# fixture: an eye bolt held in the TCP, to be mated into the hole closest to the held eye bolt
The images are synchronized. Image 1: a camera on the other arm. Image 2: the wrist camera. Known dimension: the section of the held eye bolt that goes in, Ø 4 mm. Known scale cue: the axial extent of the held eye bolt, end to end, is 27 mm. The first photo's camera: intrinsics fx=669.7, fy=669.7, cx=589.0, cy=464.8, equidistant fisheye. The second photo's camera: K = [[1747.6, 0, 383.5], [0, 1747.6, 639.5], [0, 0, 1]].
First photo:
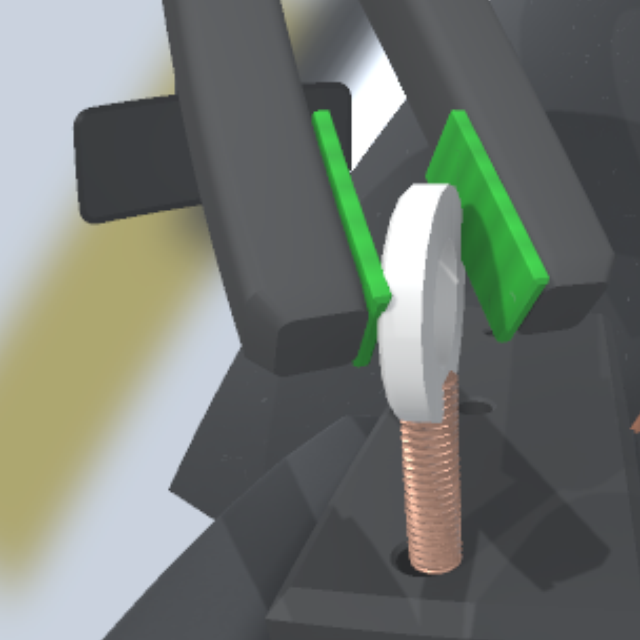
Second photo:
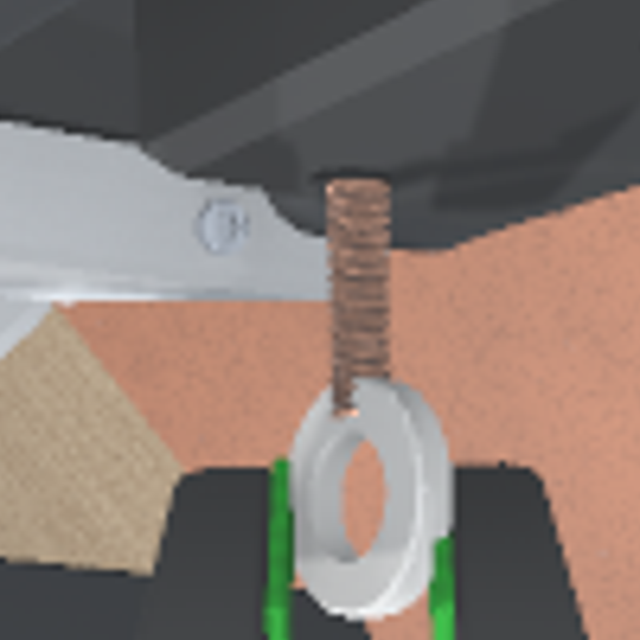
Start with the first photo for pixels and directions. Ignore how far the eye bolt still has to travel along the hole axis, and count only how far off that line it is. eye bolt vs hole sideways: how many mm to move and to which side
0.9 mm, left

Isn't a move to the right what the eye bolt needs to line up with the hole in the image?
No

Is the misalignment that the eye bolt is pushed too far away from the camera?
No

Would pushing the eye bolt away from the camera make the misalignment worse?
No

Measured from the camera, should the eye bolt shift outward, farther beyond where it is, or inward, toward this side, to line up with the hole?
Outward
